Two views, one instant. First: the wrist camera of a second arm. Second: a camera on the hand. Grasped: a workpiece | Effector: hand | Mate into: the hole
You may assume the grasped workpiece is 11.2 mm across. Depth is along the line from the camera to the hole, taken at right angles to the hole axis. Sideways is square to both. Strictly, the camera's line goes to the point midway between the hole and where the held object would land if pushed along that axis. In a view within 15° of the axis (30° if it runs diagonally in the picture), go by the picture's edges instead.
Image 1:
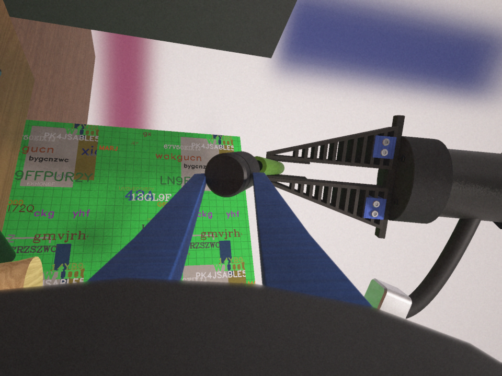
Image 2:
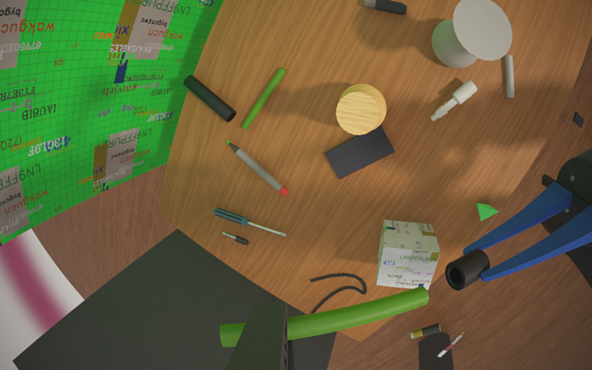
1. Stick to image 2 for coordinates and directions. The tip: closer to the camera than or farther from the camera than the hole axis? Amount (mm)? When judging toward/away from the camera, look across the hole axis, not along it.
Closer, 0.6 mm
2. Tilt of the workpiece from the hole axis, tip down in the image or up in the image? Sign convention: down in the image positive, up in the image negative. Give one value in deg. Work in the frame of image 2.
5
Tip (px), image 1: (256, 165)
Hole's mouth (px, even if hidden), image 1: (241, 170)
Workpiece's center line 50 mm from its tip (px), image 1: (269, 167)
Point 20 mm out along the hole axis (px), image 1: (251, 167)
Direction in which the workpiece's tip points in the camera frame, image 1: [-0.20, 0.05, -0.98]
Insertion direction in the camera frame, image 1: [-0.25, 0.14, -0.96]
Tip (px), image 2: (422, 295)
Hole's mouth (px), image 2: (454, 276)
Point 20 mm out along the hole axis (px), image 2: (430, 289)
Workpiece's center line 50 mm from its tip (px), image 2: (339, 319)
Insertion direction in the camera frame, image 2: [0.97, -0.19, 0.18]
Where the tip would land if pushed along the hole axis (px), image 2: (456, 278)
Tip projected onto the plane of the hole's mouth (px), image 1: (244, 169)
